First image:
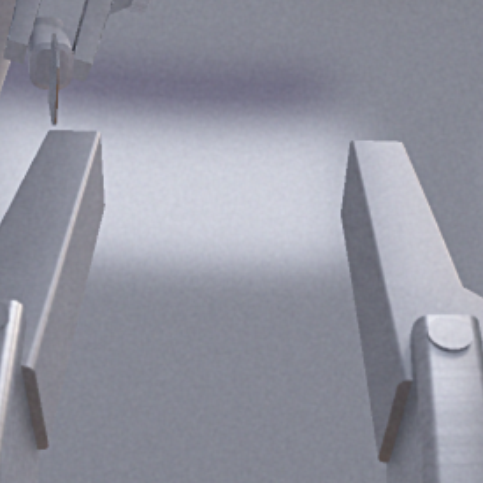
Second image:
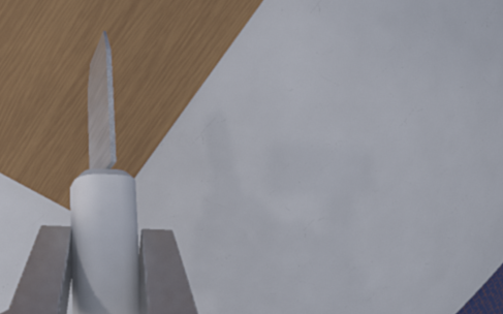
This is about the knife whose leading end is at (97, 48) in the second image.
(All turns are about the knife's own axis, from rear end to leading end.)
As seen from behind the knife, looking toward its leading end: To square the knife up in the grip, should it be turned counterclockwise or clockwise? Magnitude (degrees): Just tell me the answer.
Counterclockwise, 13 degrees

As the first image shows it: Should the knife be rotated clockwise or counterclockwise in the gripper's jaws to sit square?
Clockwise

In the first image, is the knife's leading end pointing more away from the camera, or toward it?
Toward

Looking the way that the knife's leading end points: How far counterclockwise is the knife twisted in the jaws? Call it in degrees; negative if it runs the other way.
-13
